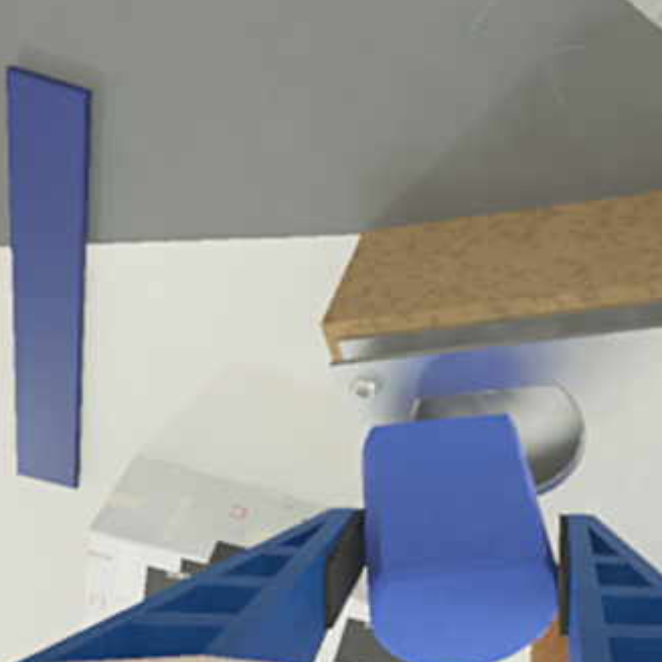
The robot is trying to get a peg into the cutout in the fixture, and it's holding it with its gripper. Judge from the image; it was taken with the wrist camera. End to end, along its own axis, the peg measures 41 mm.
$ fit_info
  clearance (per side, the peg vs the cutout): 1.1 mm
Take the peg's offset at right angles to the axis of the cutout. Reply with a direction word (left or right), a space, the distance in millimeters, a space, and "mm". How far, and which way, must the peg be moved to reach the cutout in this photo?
right 10.0 mm
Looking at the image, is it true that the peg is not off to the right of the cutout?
Yes
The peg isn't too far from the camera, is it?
Yes, it is.
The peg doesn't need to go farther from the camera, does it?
No, it doesn't.
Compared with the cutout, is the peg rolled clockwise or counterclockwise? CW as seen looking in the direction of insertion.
clockwise
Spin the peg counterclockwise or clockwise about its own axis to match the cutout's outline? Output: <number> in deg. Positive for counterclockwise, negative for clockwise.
+11
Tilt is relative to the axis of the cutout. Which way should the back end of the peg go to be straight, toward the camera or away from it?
Away from the camera, by 5°.
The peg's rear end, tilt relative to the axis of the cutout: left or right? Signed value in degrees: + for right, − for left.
+13
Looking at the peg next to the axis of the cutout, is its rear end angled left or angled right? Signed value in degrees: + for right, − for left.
+13
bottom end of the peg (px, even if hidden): (441, 453)
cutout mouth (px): (497, 436)
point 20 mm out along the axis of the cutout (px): (487, 506)
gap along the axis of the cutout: 4.0 mm
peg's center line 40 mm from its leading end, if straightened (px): (408, 614)
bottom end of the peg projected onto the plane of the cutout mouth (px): (444, 440)
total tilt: 14°
